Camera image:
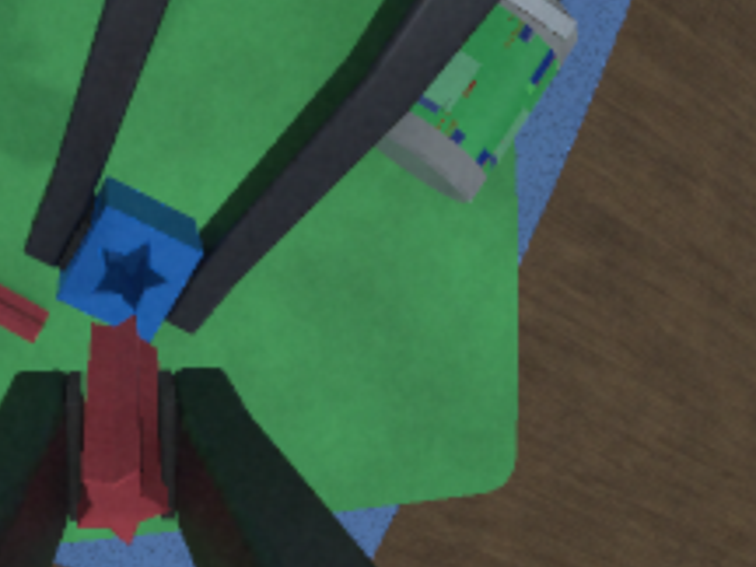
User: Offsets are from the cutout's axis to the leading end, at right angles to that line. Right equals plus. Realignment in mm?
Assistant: 2.6 mm
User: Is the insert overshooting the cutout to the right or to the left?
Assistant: left
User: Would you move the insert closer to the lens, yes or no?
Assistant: No
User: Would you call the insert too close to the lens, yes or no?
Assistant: Yes
